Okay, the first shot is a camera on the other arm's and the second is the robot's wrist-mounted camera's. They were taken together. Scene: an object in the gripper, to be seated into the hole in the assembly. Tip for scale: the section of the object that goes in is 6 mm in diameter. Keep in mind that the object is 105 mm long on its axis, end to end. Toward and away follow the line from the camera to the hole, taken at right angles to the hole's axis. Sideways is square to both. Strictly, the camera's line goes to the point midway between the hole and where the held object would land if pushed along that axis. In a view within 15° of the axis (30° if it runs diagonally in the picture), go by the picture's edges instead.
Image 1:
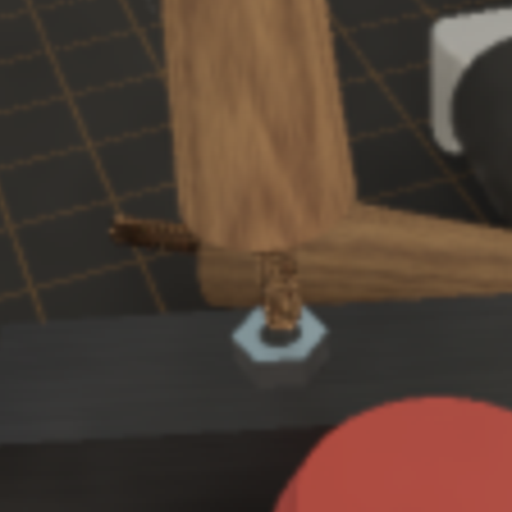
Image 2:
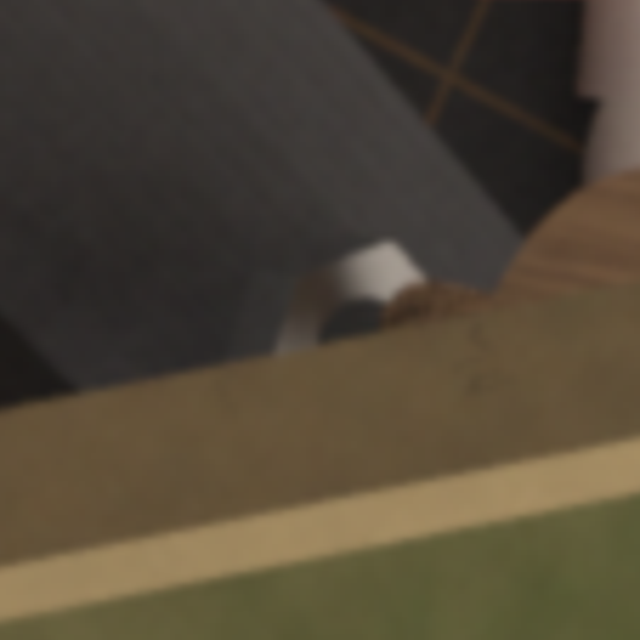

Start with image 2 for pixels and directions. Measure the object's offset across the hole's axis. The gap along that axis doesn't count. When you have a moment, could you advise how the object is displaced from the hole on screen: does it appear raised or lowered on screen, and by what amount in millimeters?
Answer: Raised, 2.4 mm

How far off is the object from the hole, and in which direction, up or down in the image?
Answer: 2.4 mm up

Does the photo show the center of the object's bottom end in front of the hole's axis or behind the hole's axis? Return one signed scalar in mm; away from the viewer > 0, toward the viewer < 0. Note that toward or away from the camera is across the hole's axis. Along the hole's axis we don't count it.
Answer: 0.1

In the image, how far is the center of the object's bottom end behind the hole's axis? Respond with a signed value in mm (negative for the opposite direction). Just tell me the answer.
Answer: 0.1

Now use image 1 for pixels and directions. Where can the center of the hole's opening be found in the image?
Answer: (279, 333)

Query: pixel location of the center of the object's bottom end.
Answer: (283, 317)

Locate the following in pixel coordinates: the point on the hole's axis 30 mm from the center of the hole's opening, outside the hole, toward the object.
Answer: (263, 174)

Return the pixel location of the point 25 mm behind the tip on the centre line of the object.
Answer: (265, 186)

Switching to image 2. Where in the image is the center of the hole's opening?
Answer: (361, 348)

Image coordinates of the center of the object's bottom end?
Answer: (414, 323)

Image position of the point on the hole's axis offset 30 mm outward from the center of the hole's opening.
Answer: (635, 418)

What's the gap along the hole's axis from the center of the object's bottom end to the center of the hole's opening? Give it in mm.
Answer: 4.9 mm

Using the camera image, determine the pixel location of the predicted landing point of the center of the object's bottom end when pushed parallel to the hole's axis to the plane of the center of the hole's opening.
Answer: (373, 313)

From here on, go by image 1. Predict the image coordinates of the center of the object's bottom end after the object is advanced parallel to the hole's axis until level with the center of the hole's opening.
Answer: (286, 341)

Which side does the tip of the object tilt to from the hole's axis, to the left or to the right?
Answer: right

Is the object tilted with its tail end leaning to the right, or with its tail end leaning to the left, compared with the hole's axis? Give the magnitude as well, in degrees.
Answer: 1.5 degrees left
